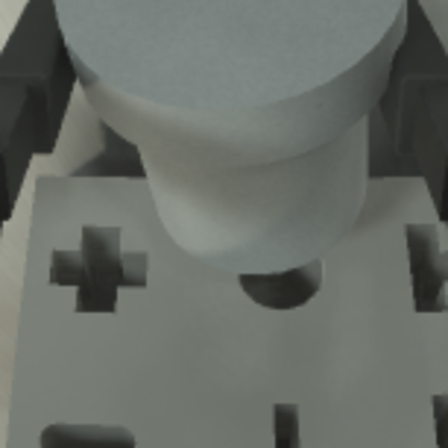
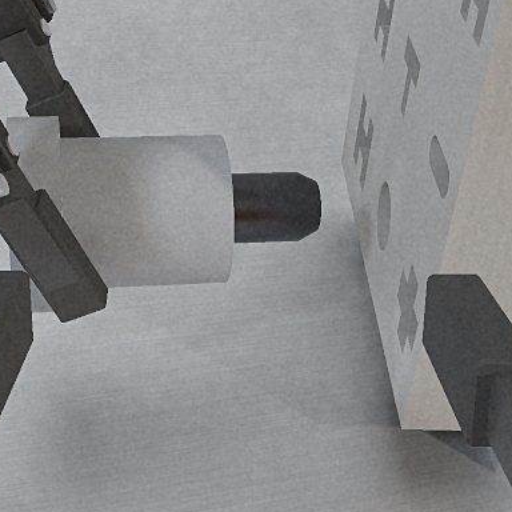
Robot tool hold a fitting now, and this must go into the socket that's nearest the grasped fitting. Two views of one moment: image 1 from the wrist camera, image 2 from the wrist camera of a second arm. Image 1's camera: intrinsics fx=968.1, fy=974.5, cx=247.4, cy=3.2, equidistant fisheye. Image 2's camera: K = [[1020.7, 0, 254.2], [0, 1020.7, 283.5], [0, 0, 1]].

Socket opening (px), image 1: (280, 270)
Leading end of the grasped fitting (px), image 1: (269, 247)
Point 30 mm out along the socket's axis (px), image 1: (289, 199)
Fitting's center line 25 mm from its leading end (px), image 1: (260, 179)
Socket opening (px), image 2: (382, 216)
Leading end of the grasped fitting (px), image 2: (315, 205)
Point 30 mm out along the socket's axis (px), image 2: (273, 212)
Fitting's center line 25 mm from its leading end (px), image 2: (222, 209)
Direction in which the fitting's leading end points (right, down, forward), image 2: [0.98, -0.05, 0.17]
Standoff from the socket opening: 19.5 mm
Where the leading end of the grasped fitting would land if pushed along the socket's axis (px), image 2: (387, 208)
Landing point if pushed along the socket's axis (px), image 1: (265, 289)

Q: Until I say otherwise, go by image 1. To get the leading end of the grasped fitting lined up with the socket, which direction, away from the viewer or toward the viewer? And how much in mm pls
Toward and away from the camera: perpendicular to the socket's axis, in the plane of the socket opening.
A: Away, 5.2 mm

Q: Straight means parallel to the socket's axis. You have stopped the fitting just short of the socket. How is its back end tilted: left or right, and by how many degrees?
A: Left, 6.7°

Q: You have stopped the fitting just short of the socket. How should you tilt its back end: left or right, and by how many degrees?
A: Right, 6.7°
